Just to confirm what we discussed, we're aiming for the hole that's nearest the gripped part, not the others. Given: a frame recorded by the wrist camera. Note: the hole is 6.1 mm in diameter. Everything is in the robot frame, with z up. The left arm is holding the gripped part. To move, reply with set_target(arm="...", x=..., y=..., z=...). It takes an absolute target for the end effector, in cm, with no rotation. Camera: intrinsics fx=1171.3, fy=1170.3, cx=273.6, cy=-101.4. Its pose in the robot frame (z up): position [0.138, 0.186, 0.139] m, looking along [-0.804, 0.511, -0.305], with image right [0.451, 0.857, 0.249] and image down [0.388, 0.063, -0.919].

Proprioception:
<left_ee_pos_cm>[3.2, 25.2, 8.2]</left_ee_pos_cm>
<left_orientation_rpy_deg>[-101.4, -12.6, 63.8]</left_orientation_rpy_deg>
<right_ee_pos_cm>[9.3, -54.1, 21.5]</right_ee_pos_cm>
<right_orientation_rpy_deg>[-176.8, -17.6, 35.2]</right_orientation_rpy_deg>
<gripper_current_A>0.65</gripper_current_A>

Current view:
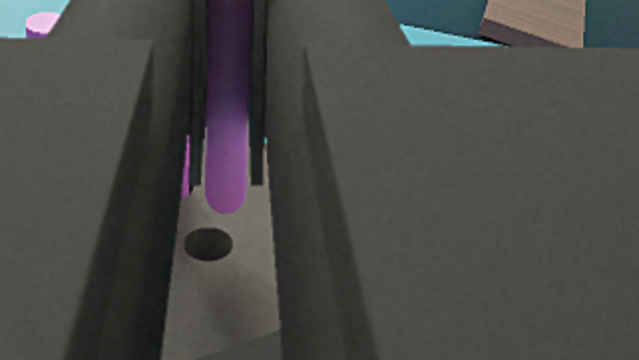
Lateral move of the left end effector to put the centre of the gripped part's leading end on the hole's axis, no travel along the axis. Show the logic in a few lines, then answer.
Now at [3.2, 25.2, 8.2]
Move by [0.0, -0.2, -0.1]
x: 3.2 + 0.0 = 3.2
y: 25.2 - 0.2 = 25.0
z: 8.2 - 0.1 = 8.1
So: set_target(arm="left", x=3.2, y=25.0, z=8.1)

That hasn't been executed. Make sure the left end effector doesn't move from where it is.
set_target(arm="left", x=3.2, y=25.2, z=8.2)
